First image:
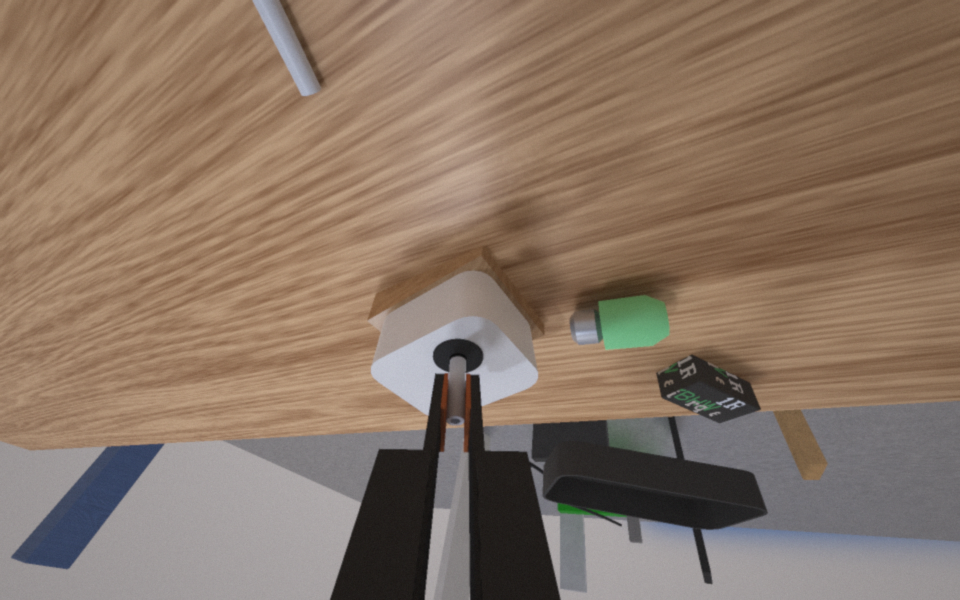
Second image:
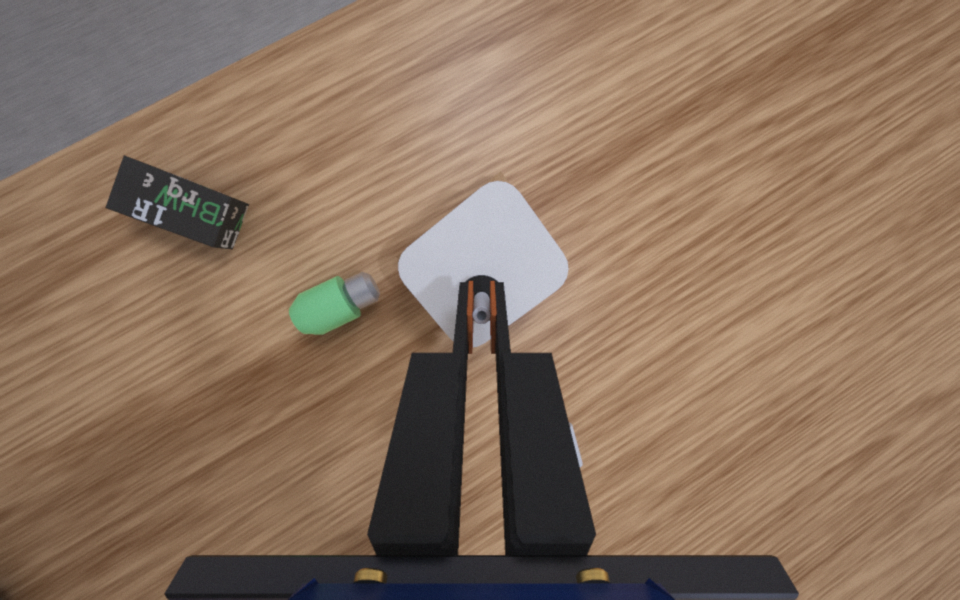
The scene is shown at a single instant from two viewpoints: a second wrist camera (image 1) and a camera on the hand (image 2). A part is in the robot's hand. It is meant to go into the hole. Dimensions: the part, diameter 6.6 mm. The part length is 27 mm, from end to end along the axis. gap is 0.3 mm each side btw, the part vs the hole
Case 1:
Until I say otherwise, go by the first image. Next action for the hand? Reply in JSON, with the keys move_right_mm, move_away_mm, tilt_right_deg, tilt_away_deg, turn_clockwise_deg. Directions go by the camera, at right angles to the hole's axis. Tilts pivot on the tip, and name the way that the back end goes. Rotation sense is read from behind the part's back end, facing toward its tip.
{"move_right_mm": 0.0, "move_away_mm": -0.2, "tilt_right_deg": 0, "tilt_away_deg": 0, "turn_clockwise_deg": 0}
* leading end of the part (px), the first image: (457, 361)
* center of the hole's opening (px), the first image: (458, 358)
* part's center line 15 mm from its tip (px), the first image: (456, 392)
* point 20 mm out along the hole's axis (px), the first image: (456, 400)
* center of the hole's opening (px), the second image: (481, 299)
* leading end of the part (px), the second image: (481, 299)
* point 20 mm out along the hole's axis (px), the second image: (481, 310)
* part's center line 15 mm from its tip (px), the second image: (481, 307)
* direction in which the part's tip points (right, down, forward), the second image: [0.00, -0.23, 0.97]
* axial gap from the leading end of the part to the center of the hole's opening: 1.4 mm
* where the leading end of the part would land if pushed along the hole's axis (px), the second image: (481, 298)
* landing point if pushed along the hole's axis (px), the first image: (458, 359)
